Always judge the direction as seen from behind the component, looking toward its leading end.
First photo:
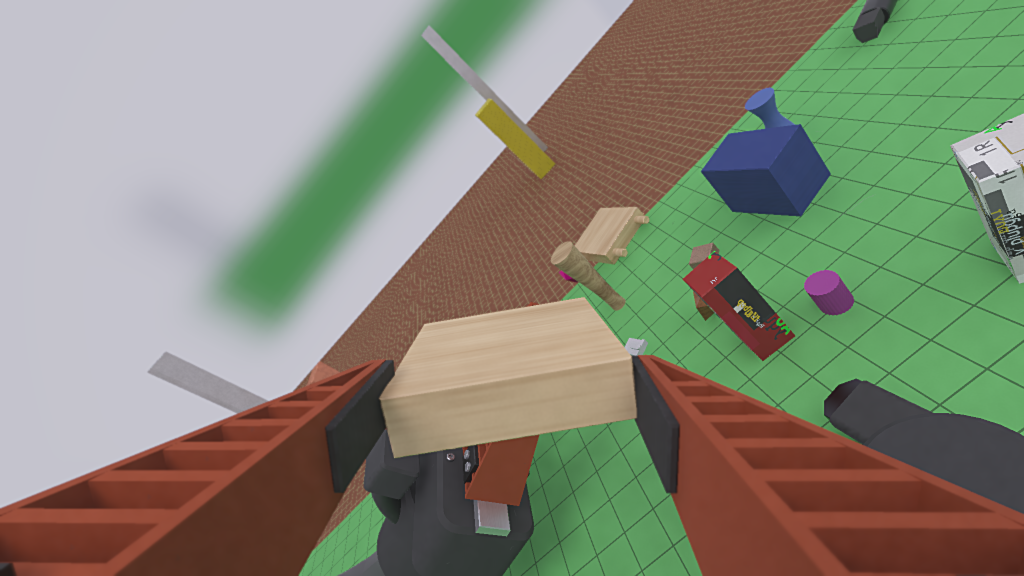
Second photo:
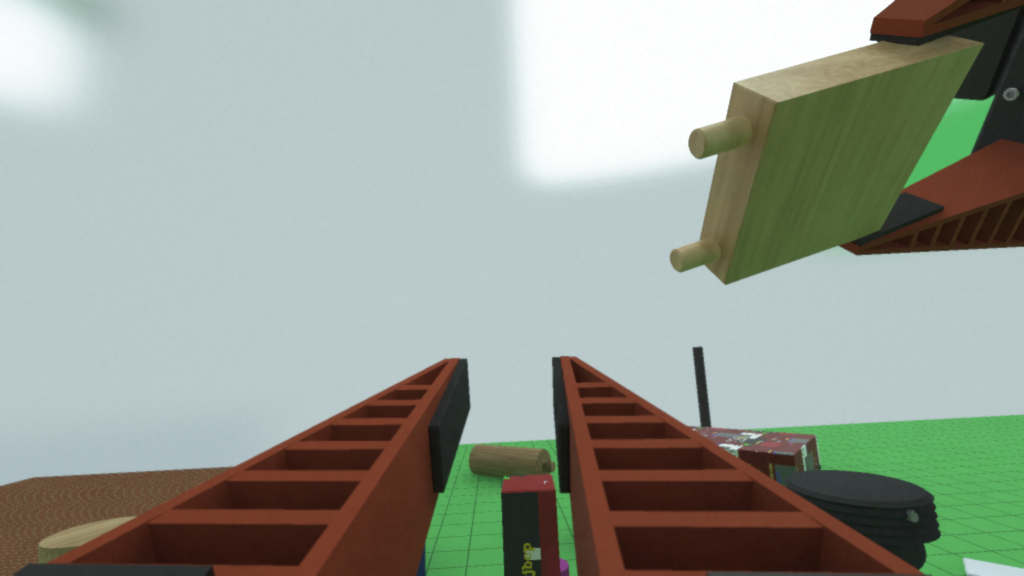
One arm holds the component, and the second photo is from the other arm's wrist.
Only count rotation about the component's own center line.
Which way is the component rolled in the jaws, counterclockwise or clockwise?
counterclockwise

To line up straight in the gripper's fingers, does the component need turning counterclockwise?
no

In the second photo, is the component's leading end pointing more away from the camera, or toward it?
toward

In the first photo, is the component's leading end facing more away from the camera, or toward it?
away
